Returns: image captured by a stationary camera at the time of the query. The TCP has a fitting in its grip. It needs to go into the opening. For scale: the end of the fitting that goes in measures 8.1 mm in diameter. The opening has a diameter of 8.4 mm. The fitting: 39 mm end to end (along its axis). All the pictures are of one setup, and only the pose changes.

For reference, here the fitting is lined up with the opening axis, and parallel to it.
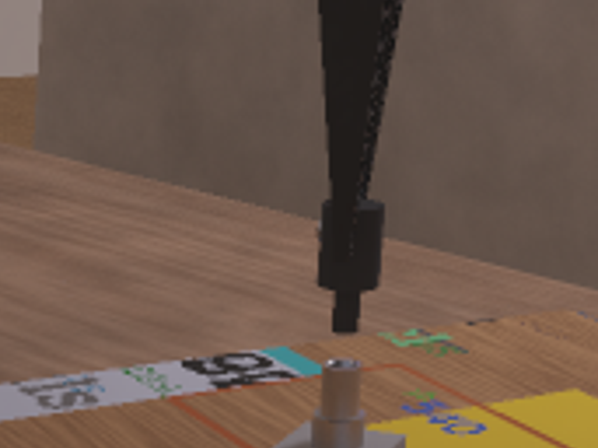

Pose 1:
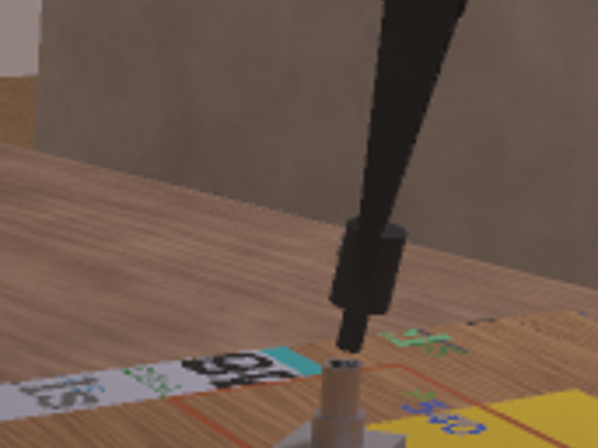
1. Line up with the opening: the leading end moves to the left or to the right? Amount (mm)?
1 mm left
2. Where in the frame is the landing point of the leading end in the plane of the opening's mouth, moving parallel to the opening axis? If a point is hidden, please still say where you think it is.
(347, 356)
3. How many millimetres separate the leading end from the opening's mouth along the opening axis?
3 mm
